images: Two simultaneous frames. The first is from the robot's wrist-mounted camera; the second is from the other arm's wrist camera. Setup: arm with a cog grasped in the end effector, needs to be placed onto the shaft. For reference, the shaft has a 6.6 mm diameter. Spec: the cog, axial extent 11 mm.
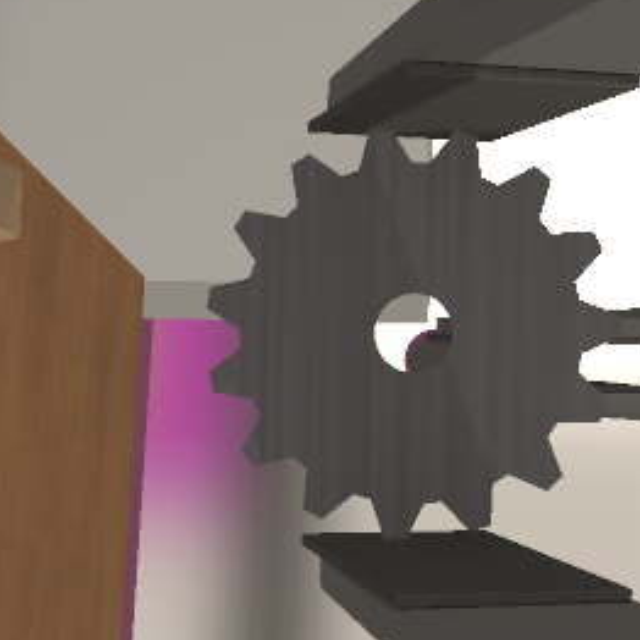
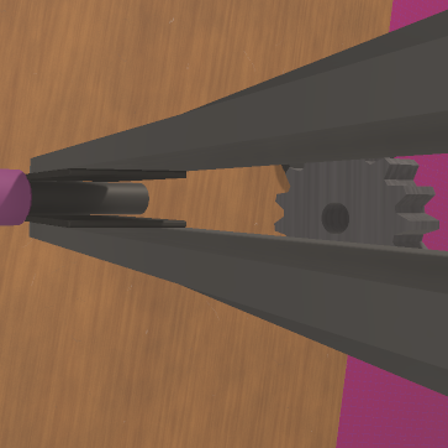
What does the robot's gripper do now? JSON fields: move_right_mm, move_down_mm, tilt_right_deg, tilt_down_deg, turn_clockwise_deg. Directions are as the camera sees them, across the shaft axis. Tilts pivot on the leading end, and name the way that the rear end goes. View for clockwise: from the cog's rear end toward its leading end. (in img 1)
{"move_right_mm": -0.3, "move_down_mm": 4.4, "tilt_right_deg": 0, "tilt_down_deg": 0, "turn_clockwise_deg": 0}
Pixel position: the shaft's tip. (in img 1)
[430, 363]
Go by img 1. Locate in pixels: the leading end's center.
[414, 333]
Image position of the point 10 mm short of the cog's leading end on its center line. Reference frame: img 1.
[409, 332]
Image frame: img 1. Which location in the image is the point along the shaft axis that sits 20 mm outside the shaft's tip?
[425, 366]
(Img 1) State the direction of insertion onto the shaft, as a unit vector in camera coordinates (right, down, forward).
[0.12, 0.01, 0.99]
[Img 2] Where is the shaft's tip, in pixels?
[139, 198]
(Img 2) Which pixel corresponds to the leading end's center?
[335, 218]
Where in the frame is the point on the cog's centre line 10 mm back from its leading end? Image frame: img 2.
[360, 218]
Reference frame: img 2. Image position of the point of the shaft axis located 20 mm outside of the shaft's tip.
[210, 199]
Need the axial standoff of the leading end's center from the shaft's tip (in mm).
62 mm
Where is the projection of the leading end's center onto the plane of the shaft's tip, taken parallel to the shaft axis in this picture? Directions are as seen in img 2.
[139, 219]
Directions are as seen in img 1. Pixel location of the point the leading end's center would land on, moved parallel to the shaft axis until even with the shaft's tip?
[432, 333]
